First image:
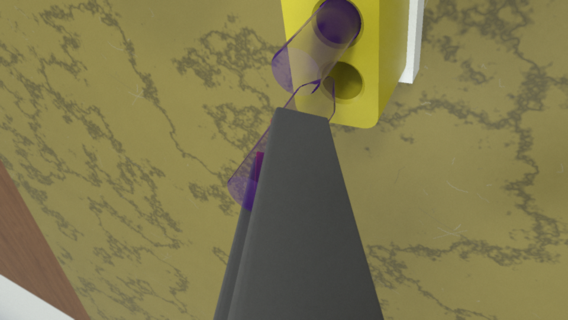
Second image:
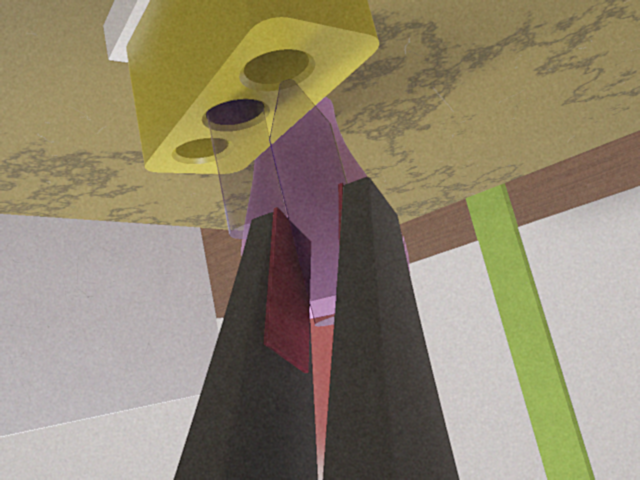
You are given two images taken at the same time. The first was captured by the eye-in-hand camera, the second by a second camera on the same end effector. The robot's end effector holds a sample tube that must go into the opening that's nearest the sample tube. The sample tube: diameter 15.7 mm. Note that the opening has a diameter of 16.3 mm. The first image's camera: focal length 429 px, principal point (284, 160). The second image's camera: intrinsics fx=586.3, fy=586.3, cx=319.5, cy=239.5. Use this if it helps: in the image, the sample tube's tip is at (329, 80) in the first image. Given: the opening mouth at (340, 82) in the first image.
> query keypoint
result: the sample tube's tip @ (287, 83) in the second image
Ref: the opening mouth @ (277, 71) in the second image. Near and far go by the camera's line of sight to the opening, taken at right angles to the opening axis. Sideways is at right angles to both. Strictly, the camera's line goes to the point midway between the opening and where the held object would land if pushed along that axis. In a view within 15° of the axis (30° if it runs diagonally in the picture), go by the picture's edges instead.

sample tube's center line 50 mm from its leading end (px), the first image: (267, 172)
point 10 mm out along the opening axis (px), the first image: (330, 97)
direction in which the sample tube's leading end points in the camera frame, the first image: [0.44, -0.66, 0.61]
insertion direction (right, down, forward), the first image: [0.44, -0.63, 0.64]
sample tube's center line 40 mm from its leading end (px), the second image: (326, 233)
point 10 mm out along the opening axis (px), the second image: (285, 108)
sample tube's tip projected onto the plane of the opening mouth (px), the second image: (285, 76)
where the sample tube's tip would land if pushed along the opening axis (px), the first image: (331, 77)
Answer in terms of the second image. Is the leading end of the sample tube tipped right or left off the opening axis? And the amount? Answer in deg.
left, 1.8°
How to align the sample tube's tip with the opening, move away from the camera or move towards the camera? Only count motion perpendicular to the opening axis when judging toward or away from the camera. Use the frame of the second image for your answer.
towards
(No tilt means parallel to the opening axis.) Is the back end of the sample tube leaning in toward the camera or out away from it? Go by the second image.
toward
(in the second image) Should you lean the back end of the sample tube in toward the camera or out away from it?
away
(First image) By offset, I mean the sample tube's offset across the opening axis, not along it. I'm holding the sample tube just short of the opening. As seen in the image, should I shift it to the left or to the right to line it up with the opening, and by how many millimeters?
To the right, 3.7 mm
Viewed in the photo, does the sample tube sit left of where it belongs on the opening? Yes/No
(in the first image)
Yes
